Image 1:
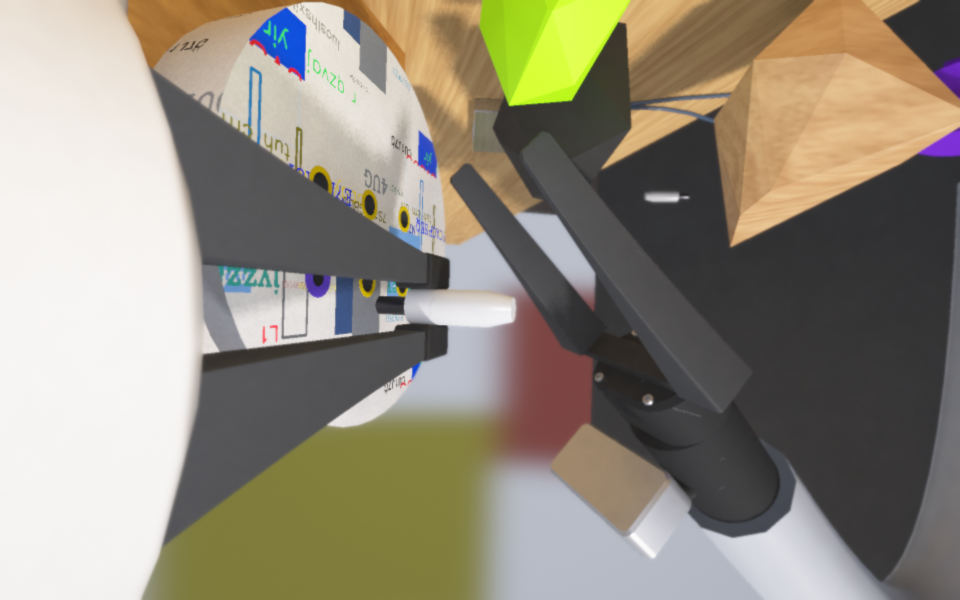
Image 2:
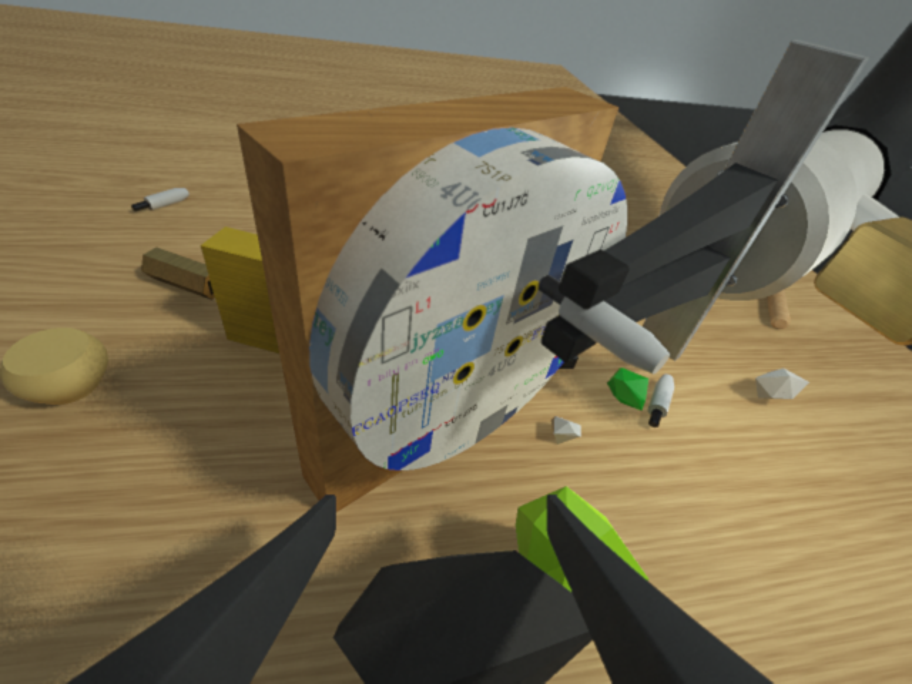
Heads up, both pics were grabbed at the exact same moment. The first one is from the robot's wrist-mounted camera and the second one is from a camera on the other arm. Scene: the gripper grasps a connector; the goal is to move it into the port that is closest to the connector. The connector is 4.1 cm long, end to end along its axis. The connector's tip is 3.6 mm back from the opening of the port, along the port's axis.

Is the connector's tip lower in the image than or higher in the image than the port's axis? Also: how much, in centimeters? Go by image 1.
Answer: lower, 0.7 cm

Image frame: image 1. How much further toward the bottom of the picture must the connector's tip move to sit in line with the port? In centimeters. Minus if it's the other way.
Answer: -0.7

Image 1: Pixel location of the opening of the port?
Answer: (367, 282)

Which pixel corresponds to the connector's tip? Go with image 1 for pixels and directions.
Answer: (377, 304)

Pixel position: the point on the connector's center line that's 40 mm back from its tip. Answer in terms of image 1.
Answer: (510, 309)

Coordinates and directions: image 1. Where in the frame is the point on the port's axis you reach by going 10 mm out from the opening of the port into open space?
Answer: (398, 282)

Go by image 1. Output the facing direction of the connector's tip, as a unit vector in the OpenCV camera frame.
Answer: [-0.96, -0.03, 0.28]

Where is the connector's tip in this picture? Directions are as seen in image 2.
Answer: (542, 281)

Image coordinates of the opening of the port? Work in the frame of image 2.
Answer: (528, 293)

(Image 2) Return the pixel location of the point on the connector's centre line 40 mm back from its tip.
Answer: (658, 362)

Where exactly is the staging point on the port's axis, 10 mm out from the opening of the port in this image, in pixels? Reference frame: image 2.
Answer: (552, 310)

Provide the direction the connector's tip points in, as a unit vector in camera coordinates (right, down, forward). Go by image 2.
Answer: [-0.64, -0.58, 0.51]

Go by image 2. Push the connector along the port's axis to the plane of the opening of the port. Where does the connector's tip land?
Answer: (533, 275)

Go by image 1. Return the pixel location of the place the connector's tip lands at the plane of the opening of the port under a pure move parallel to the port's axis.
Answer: (367, 304)
